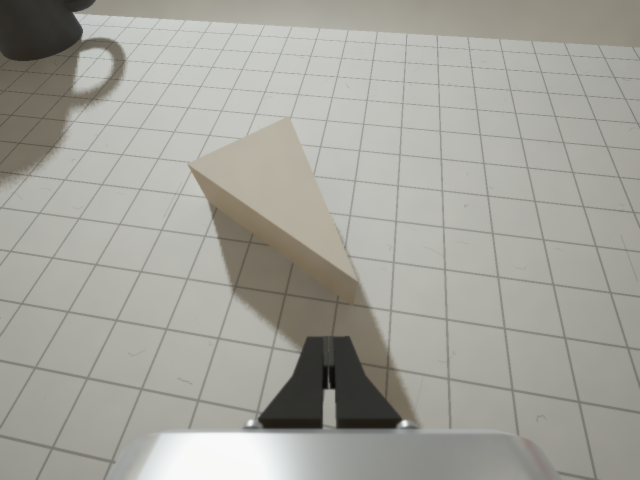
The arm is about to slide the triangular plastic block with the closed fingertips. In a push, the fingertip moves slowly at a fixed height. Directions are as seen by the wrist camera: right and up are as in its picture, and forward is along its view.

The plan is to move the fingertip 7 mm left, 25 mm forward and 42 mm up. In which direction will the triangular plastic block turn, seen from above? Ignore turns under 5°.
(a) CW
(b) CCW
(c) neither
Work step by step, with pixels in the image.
The push goes from (328, 346) to (312, 237).
In the image, it goes mostly up.
The center of mass is at (277, 197). Projected to the push's height, it's at (275, 192).
The push's line passes right of the center of mass.
Pushing up, right of the center of mass, turns it counterclockwise.
Answer: b

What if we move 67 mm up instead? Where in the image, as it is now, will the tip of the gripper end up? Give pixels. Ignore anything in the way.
(328, 174)
